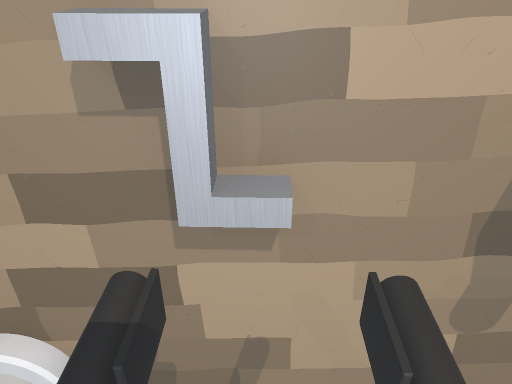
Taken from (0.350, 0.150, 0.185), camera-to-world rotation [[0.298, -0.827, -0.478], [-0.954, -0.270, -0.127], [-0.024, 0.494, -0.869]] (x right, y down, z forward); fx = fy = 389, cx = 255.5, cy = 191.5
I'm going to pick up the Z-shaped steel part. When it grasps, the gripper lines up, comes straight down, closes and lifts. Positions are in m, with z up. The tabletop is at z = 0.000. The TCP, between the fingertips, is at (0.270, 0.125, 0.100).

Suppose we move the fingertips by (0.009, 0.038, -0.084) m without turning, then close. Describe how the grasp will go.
It's held firmly, and lifts cleanly.
